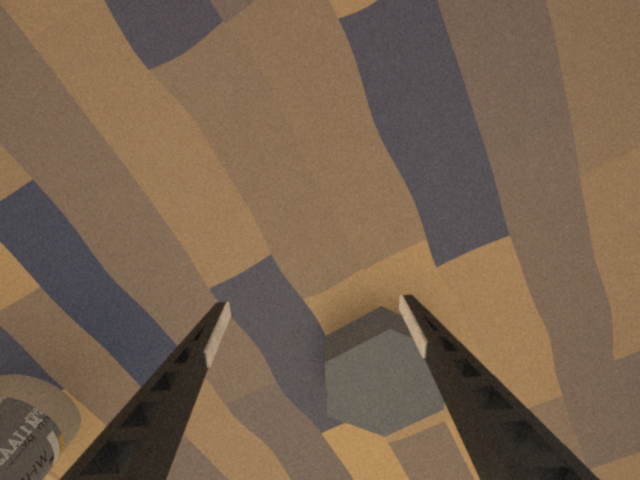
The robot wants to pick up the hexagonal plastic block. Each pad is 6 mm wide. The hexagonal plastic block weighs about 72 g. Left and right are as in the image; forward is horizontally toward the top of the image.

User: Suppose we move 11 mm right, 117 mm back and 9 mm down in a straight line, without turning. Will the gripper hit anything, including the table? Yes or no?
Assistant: No
